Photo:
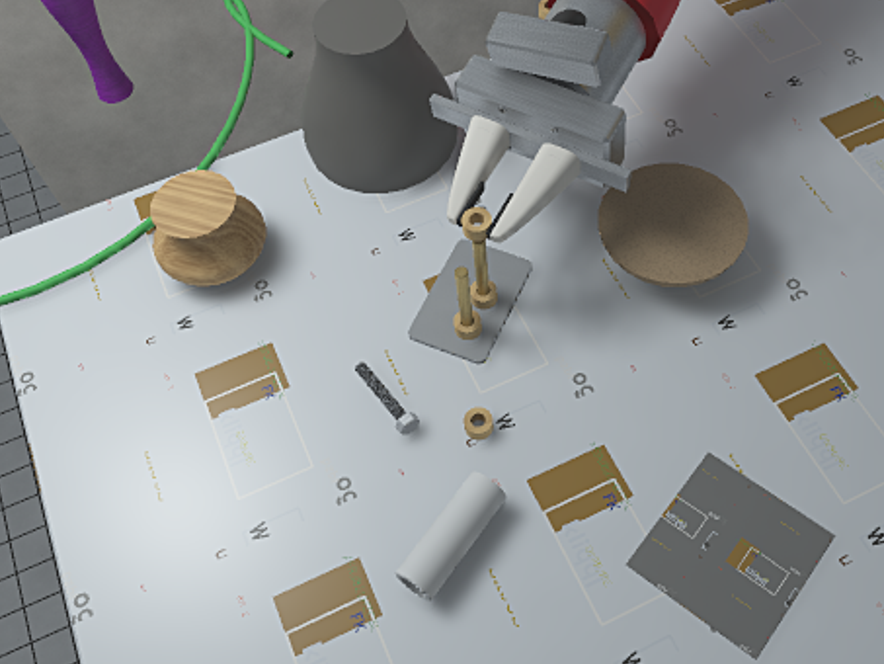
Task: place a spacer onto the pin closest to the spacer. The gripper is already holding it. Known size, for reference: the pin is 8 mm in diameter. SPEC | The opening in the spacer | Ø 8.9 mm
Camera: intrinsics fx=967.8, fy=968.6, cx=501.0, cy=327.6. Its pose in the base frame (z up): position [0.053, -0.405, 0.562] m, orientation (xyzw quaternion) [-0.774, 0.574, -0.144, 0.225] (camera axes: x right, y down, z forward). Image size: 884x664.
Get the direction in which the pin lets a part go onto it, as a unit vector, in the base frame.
[0.00, 0.00, -1.00]
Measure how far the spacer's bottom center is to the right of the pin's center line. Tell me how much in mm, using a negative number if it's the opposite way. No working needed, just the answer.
0
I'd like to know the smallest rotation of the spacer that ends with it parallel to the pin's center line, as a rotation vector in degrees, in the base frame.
[0, 0, 0]
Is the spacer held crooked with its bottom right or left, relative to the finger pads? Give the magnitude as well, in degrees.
Unclear from this view: somewhere between 14° left and 15° right. I'd look again from closer, or from another side.
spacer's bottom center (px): (477, 229)
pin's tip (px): (478, 239)
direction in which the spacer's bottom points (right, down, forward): [0.03, 0.51, 0.86]
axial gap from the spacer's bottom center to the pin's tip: 10 mm
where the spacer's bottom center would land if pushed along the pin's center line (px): (478, 239)
